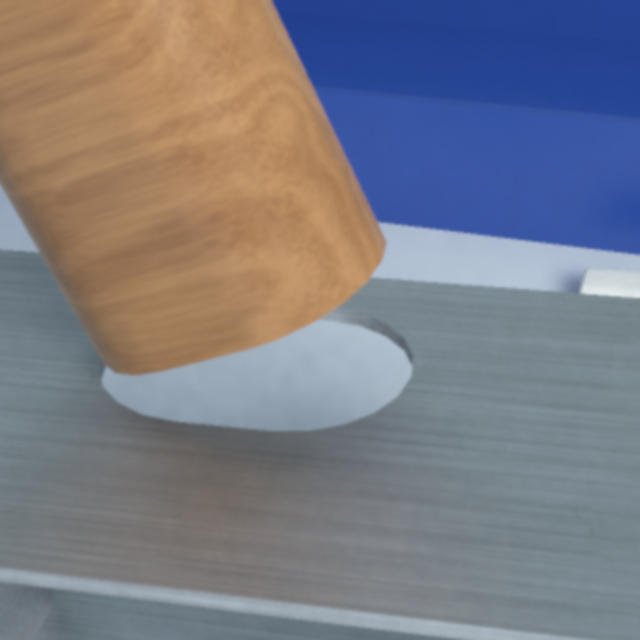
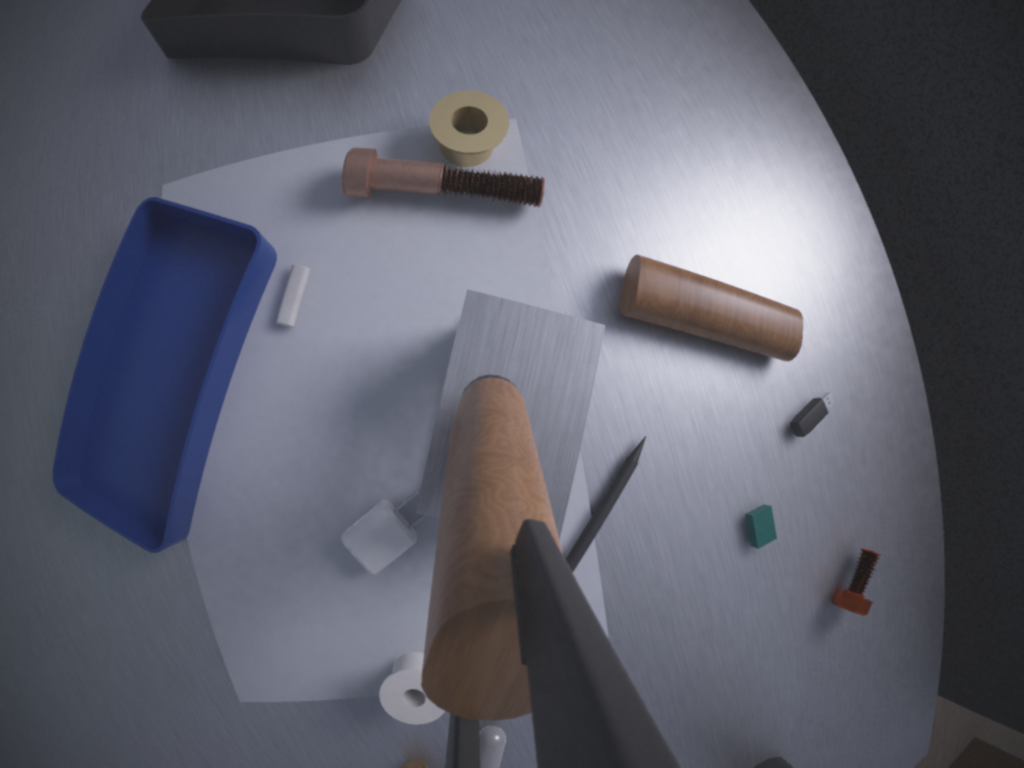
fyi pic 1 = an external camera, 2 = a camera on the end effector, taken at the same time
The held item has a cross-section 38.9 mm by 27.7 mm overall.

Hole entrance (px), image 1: (255, 362)
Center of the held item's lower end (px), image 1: (241, 298)
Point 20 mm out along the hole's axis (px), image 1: (242, 218)
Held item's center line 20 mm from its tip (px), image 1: (167, 157)
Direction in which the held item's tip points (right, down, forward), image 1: [0.42, 0.79, 0.44]
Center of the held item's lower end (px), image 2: (488, 421)
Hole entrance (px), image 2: (488, 418)
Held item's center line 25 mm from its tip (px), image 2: (489, 446)
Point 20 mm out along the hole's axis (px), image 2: (493, 418)
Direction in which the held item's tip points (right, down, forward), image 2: [-0.06, -0.30, 0.95]
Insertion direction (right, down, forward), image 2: [-0.14, 0.07, 0.99]
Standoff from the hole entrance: 9 mm
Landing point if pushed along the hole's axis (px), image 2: (486, 421)
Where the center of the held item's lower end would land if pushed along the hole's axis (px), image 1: (246, 357)
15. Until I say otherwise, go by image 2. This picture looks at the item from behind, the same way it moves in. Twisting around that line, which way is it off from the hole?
Clockwise.
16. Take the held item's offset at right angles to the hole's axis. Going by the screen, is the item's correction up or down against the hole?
The correction is up on the screen.
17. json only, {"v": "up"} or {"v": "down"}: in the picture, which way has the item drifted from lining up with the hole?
{"v": "down"}
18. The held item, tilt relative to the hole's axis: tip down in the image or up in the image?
Up
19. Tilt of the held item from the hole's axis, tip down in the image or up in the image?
Up
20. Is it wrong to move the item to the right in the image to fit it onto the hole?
No
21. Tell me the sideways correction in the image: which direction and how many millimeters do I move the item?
Right, 1 mm
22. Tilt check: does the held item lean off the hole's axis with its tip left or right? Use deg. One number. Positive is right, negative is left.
4
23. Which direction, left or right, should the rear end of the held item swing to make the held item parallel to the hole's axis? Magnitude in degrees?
4 deg right
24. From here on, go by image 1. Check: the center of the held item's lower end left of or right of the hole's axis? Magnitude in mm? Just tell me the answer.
1 mm left
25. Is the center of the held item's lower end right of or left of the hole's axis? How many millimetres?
1 mm left
